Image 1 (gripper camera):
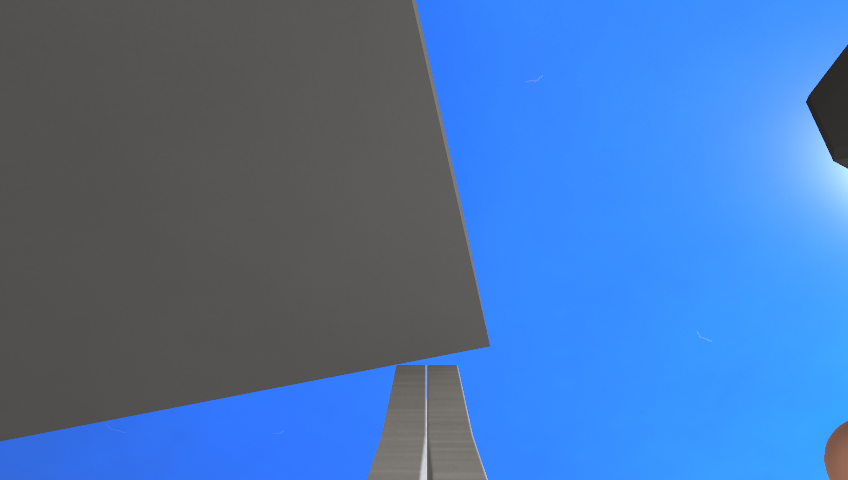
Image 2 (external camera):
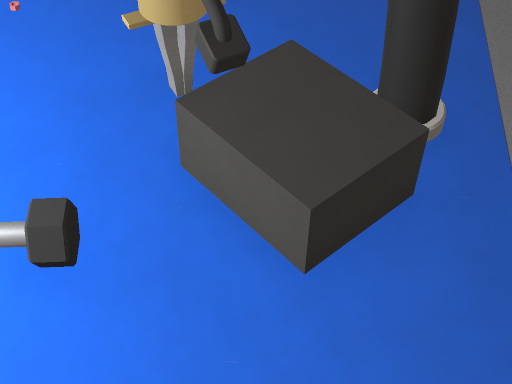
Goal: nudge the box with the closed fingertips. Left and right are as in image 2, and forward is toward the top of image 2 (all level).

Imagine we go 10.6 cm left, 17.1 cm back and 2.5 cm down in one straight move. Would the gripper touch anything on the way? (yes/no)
yes
